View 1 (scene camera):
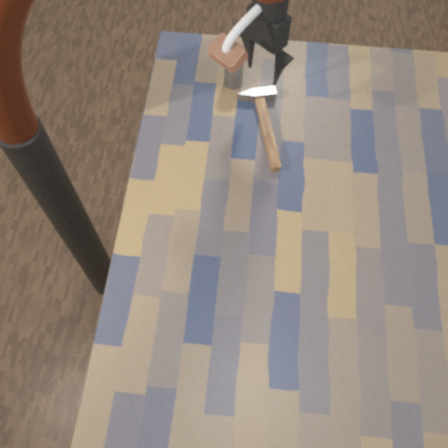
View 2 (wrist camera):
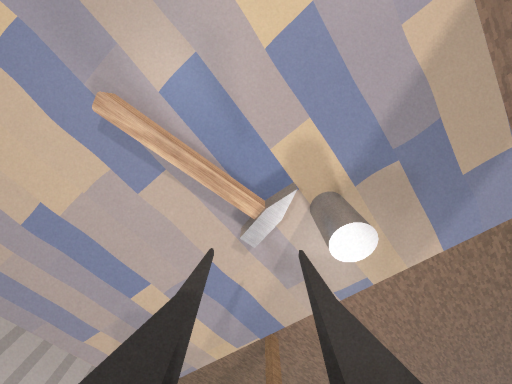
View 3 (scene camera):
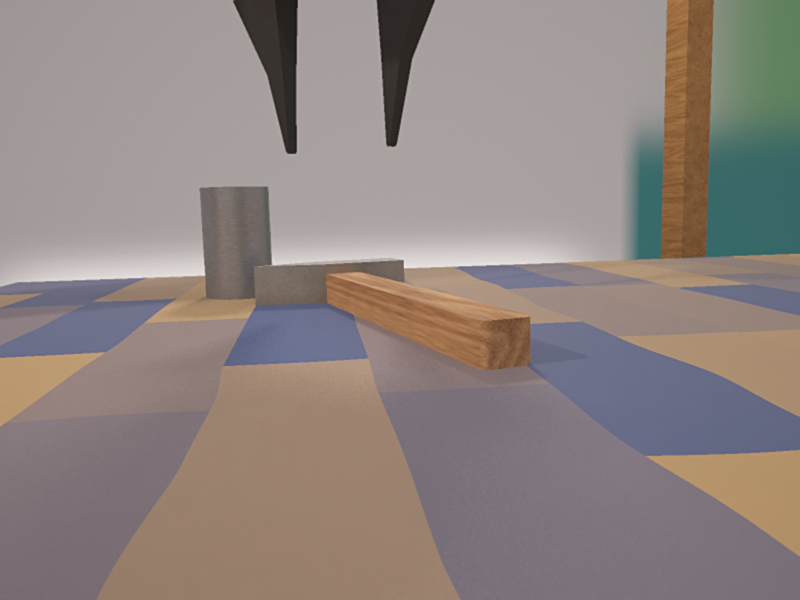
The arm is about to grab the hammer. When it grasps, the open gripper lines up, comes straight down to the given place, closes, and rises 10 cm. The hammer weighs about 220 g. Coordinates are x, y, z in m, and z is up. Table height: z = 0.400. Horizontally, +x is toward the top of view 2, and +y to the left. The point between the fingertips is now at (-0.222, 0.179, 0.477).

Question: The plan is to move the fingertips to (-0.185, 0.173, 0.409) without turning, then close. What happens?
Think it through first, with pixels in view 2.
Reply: Open fingertips: (232, 172) and (294, 173)
Their height above the table: 0.009 m
Way in: clear.
Between the pads: nothing. They close 0.006 m to the side of it.
Answer: The fingers miss it, and close on air.

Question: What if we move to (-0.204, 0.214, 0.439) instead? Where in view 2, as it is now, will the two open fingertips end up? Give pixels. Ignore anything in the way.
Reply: (181, 204) and (251, 205)

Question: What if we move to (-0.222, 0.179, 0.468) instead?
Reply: (216, 243) and (296, 244)

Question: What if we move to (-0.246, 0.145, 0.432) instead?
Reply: (261, 240) and (323, 241)

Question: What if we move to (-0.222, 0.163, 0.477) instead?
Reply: (237, 251) and (322, 253)

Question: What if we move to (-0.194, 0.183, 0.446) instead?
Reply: (215, 197) and (290, 198)

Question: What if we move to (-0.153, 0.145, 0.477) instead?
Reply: (263, 153) and (369, 155)

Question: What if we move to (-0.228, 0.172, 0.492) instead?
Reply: (220, 273) and (313, 275)
